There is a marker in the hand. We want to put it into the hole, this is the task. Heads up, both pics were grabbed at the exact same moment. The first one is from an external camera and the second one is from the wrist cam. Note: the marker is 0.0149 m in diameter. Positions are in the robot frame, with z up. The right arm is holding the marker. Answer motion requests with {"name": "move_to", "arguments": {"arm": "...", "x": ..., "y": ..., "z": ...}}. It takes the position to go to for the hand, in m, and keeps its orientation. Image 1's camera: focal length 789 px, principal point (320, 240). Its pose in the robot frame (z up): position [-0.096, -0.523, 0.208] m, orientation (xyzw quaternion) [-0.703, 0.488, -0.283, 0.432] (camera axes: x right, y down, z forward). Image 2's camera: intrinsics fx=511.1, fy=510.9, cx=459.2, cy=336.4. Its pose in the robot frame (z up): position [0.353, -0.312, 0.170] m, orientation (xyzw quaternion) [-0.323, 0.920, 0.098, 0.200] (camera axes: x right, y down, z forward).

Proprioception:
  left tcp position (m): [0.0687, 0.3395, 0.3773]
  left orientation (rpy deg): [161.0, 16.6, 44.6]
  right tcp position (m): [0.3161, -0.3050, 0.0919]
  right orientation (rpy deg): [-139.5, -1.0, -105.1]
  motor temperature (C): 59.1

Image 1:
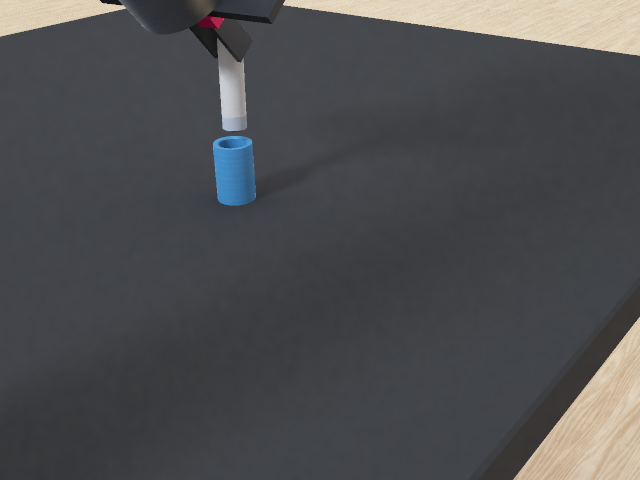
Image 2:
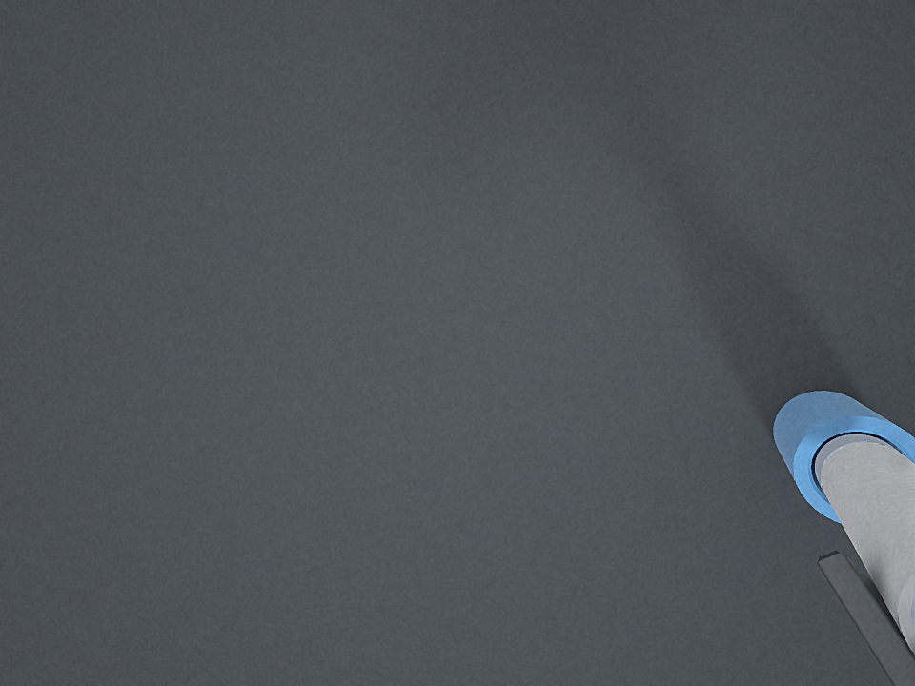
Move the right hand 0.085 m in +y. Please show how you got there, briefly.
Now at [0.3161, -0.3050, 0.0919]
Move by [0.0000, 0.0850, 0.0000]
x: 0.3161 + 0.0000 = 0.3161
y: -0.3050 + 0.0850 = -0.2200
z: 0.0919 + 0.0000 = 0.0919
So: {"name": "move_to", "arguments": {"arm": "right", "x": 0.3161, "y": -0.2200, "z": 0.0919}}
